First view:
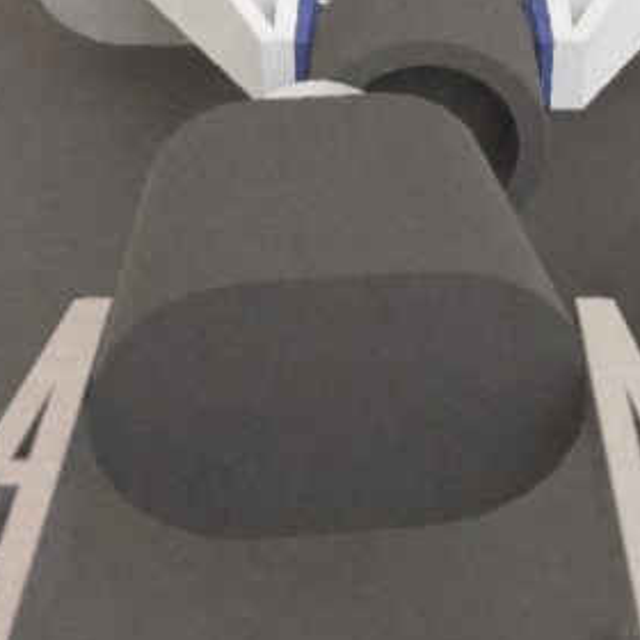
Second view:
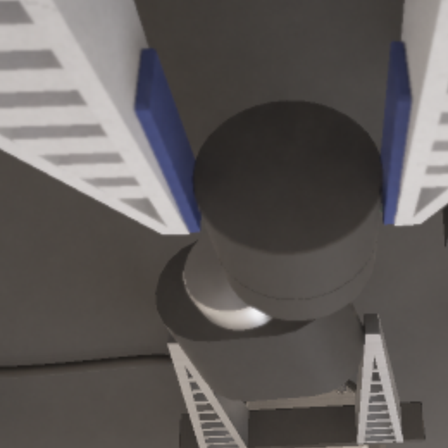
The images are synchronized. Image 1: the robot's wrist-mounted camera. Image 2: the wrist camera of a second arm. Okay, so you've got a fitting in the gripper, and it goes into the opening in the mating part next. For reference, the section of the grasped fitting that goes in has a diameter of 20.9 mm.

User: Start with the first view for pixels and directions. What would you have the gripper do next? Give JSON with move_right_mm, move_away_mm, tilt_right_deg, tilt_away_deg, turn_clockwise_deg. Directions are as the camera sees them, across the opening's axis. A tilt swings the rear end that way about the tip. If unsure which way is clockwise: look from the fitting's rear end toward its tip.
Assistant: {"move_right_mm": 13.2, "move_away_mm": 0.3, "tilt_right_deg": -6, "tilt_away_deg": 0, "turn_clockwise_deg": 0}
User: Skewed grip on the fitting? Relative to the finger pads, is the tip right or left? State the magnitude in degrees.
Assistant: 6.1° left
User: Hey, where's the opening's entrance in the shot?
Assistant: (426, 147)
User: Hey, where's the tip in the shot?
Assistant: (314, 155)
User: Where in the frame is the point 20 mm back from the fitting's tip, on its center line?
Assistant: (325, 254)
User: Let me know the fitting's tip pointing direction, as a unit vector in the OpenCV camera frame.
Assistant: [-0.11, -0.44, 0.89]
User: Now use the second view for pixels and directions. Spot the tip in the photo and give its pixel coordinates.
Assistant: (233, 265)
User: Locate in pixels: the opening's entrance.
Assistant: (299, 252)
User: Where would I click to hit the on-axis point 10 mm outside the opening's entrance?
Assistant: (302, 276)
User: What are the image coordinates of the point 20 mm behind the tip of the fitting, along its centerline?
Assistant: (258, 307)
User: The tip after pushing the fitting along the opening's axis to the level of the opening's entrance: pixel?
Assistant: (230, 258)
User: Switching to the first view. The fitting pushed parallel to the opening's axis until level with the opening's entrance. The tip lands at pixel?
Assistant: (315, 142)
